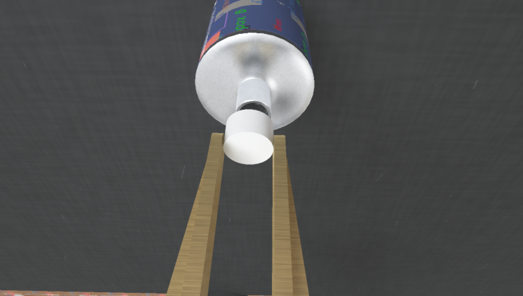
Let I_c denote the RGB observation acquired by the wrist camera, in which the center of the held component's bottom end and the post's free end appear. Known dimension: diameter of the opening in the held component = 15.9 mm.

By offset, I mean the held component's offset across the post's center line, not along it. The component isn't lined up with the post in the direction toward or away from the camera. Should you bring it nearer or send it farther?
Farther
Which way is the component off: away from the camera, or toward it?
toward
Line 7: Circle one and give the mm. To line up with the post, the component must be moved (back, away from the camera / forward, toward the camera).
Back, away from the camera, 3.2 mm
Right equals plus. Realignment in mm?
1.3 mm
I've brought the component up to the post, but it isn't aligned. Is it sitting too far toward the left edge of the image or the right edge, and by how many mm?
The left edge, 1.3 mm
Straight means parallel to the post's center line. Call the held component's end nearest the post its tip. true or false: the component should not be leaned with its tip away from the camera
false
